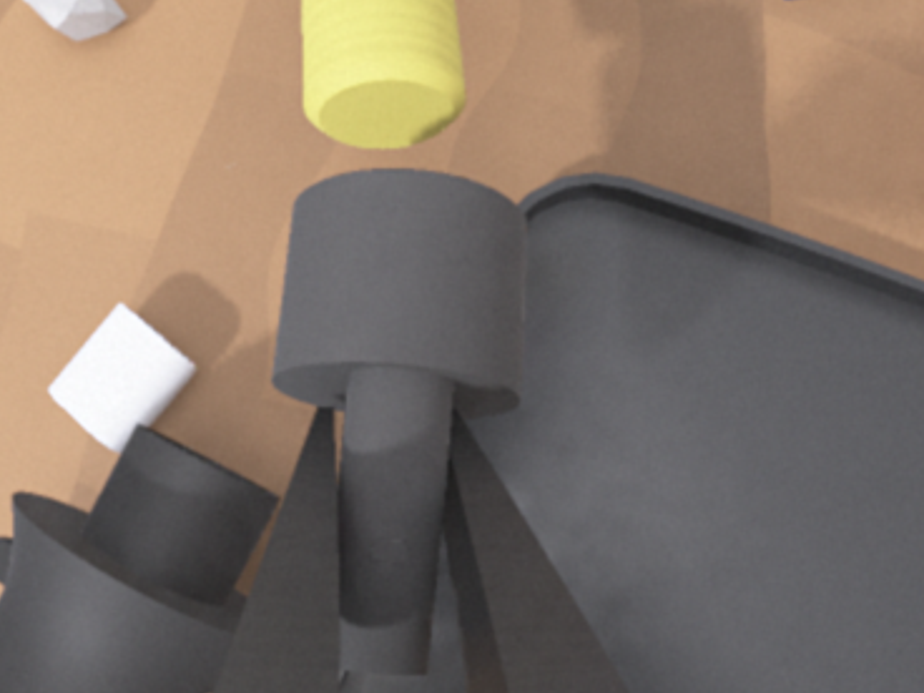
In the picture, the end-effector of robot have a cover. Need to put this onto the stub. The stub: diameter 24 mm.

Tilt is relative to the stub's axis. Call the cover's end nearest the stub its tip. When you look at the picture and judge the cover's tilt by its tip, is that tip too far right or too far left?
The tip is too far right.

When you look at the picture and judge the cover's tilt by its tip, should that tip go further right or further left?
The tip should go further left.

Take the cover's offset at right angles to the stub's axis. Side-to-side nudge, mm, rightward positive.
-2 mm

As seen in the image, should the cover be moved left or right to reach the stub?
Left

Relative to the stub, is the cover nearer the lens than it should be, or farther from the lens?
Nearer

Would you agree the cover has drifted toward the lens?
Yes
